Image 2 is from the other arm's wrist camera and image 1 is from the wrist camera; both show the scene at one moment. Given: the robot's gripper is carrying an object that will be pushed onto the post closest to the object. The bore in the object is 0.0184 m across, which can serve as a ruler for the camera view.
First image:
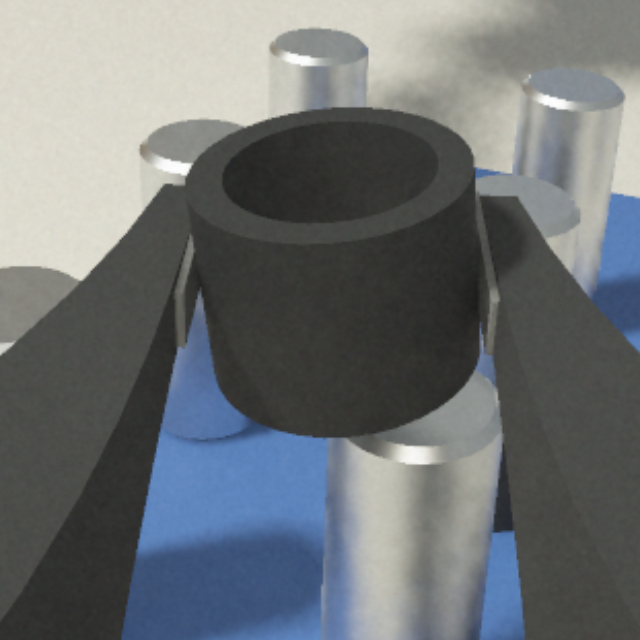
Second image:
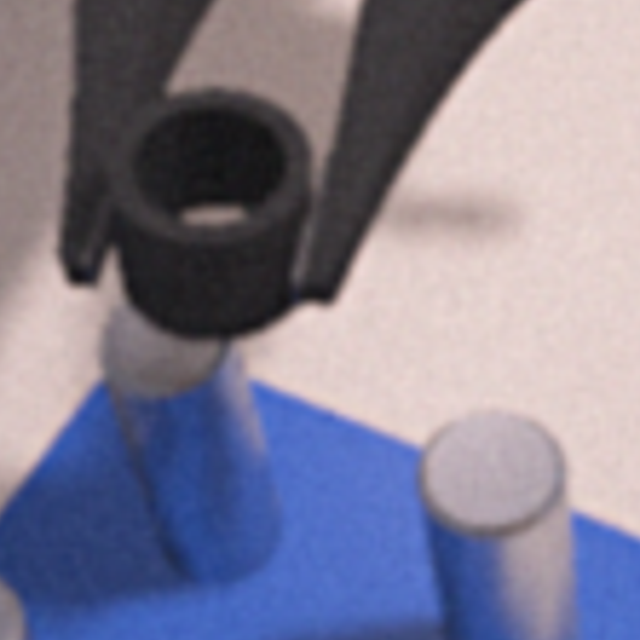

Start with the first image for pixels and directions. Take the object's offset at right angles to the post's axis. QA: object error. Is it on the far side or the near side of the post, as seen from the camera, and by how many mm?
Near side, 5.2 mm
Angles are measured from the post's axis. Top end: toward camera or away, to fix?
away
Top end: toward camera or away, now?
toward
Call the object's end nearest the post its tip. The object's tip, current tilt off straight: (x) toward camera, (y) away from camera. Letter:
y
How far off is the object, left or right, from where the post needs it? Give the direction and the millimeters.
7.0 mm left
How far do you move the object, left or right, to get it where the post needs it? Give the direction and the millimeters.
7.0 mm right
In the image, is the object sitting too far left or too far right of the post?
Left
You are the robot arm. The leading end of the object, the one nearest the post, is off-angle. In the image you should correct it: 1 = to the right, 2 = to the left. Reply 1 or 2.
2
